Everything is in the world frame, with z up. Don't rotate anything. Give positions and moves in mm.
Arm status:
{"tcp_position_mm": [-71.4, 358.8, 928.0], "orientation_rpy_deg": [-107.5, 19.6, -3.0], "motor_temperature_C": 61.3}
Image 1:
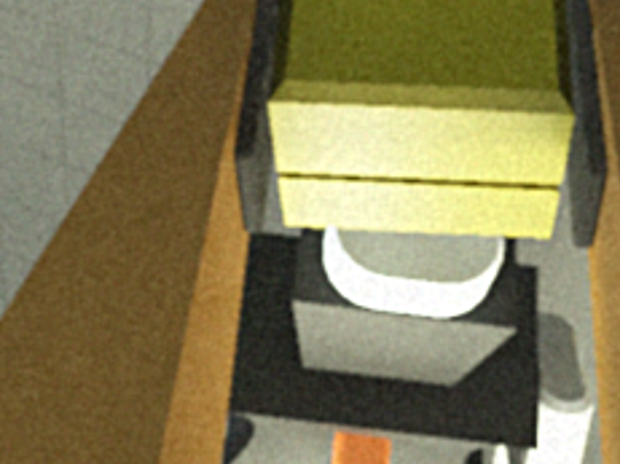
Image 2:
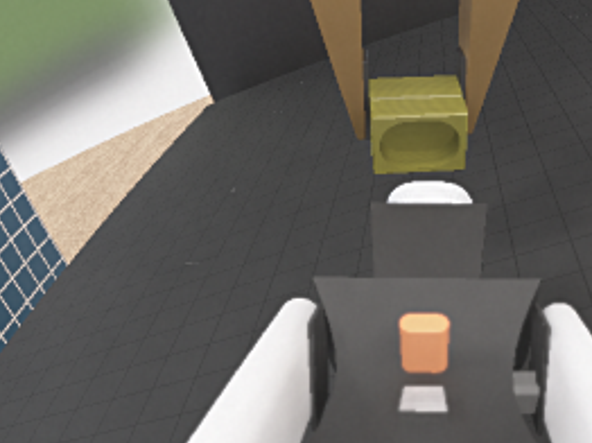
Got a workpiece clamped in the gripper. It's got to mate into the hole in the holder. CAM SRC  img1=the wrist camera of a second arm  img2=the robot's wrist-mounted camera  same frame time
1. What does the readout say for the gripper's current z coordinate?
928.0 mm
